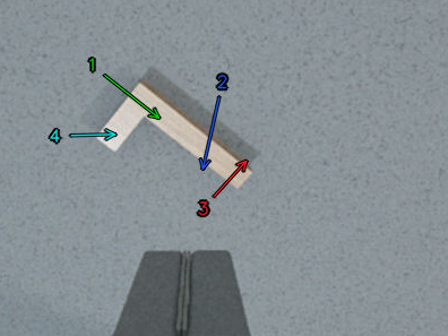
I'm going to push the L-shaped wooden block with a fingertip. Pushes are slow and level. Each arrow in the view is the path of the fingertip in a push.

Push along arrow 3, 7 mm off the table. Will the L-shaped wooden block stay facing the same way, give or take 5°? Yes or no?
No
